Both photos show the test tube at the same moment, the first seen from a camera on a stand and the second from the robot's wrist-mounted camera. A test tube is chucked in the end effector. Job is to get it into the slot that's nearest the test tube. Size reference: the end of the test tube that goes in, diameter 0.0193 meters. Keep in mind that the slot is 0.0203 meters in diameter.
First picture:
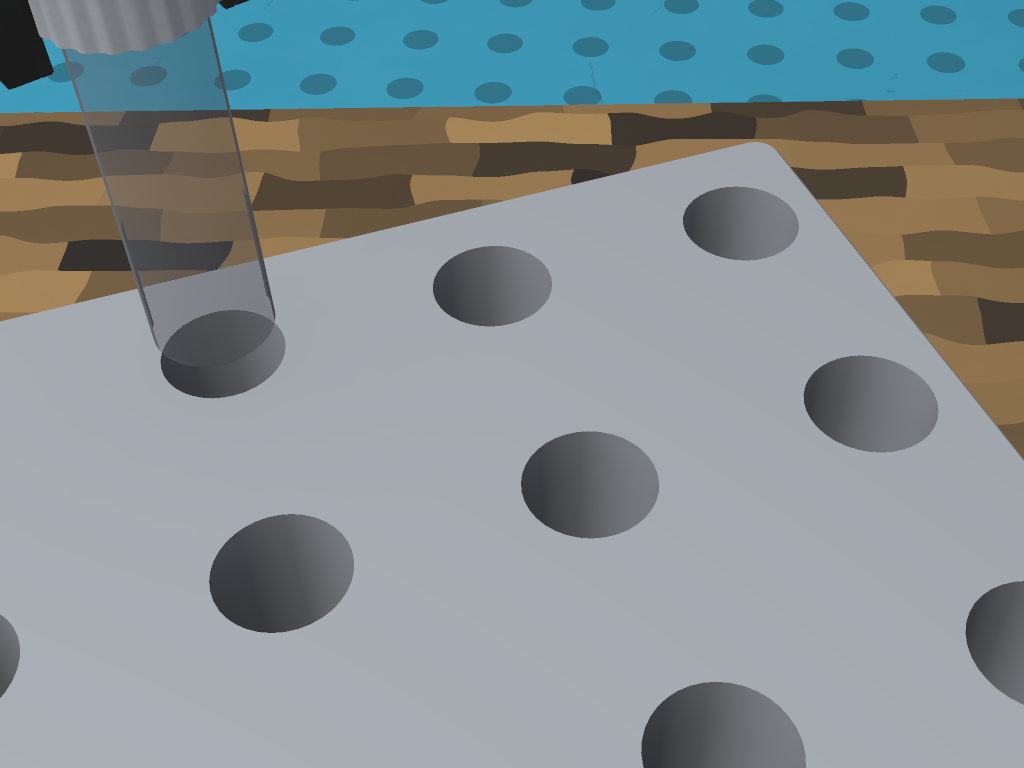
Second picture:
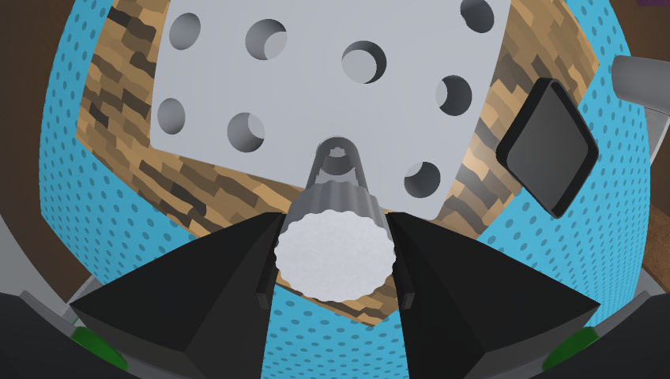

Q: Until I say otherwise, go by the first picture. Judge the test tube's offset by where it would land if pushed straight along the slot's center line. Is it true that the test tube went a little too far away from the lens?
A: No
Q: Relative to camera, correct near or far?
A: Far
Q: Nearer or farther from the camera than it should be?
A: nearer
